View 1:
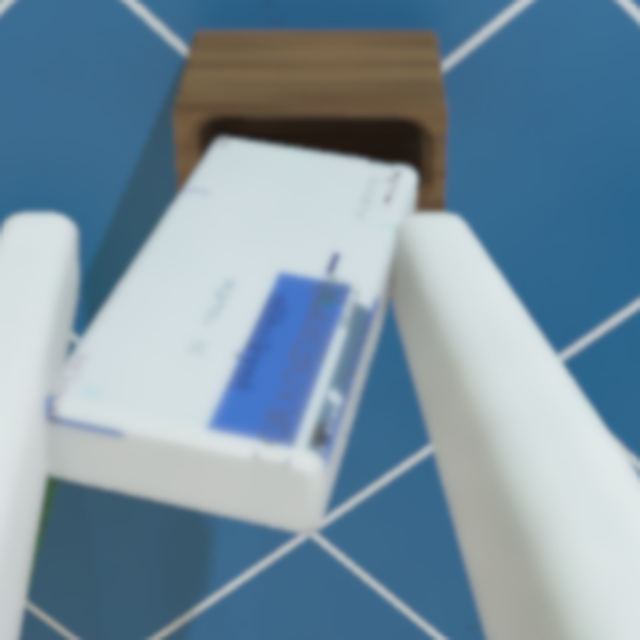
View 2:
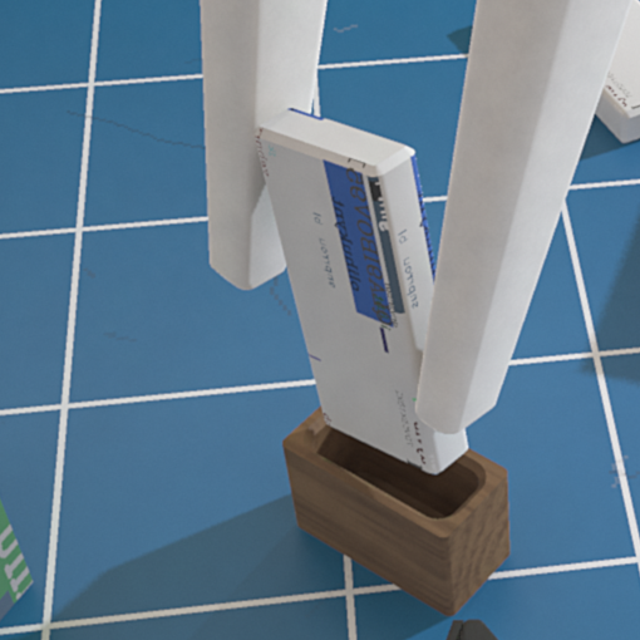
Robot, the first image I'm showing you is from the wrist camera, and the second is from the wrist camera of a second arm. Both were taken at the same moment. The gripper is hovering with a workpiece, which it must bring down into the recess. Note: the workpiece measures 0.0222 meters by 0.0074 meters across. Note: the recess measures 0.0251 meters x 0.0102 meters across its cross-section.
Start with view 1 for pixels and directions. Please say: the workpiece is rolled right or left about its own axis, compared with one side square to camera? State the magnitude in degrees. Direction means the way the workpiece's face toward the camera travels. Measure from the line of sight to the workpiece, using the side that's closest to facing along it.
left, 19 degrees
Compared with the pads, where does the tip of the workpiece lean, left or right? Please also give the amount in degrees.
right, 18 degrees
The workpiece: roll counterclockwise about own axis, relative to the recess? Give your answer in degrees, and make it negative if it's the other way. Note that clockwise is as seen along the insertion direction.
-4
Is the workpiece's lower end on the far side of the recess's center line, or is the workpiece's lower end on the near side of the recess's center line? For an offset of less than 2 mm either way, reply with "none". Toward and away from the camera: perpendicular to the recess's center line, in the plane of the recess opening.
none
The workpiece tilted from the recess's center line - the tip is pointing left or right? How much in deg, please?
right, 11 degrees
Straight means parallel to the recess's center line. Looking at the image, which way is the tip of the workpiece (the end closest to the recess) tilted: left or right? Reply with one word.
right
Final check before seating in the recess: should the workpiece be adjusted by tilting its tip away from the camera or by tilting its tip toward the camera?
It should be adjusted by tilting its tip 4° toward the camera.
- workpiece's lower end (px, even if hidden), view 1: (313, 179)
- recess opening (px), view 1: (310, 163)
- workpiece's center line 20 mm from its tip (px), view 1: (266, 277)
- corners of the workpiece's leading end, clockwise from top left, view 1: (223, 141), (409, 171), (405, 217), (221, 186)
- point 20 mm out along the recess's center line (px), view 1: (302, 271)
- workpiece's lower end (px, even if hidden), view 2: (396, 438)
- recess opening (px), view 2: (394, 457)
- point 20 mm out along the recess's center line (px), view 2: (383, 358)
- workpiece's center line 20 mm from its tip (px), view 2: (371, 321)
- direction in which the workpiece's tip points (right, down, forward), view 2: [0.09, 0.78, 0.62]
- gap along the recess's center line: 3.9 mm
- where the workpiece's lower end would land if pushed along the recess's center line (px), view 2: (398, 457)
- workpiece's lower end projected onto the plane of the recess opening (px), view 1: (314, 160)
